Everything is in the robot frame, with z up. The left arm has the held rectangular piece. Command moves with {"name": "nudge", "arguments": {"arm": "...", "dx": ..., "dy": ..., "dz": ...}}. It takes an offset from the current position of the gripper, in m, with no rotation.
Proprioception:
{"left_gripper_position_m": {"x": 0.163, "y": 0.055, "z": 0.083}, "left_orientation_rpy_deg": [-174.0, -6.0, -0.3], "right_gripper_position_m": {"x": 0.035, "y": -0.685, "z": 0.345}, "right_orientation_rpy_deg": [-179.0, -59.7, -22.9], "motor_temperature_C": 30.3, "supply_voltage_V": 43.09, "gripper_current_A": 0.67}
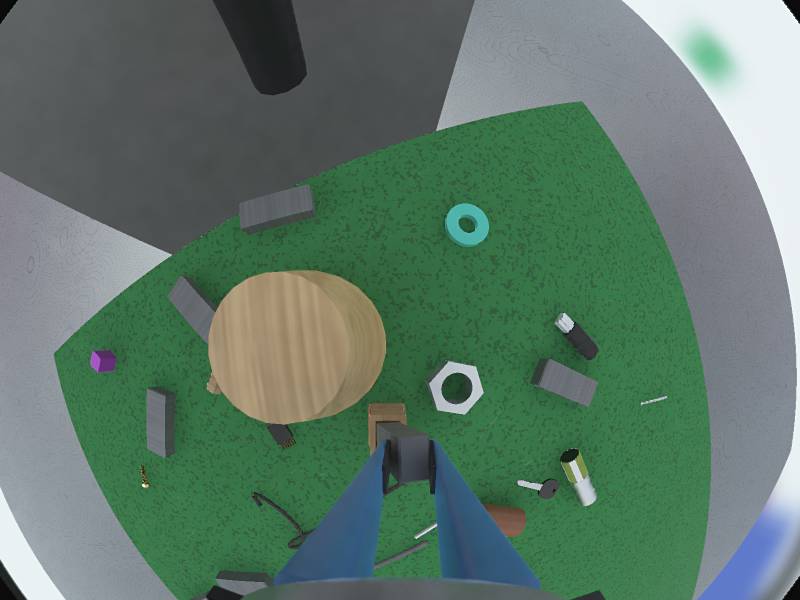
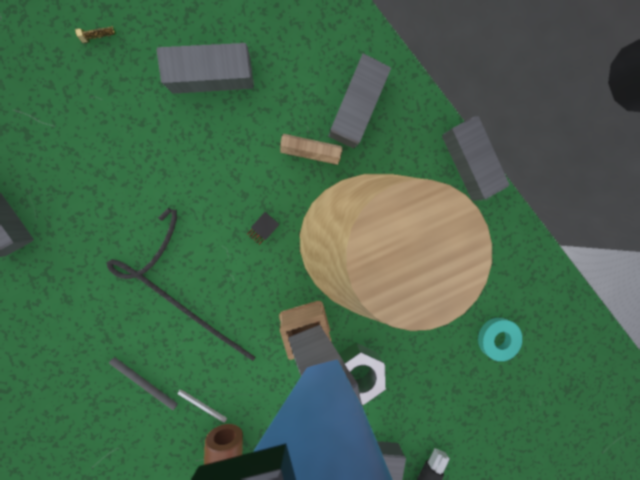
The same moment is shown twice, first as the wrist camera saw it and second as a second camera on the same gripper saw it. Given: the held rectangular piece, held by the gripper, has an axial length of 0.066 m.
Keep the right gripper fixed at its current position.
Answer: {"name": "nudge", "arguments": {"arm": "right", "dx": 0.000, "dy": 0.000, "dz": 0.000}}
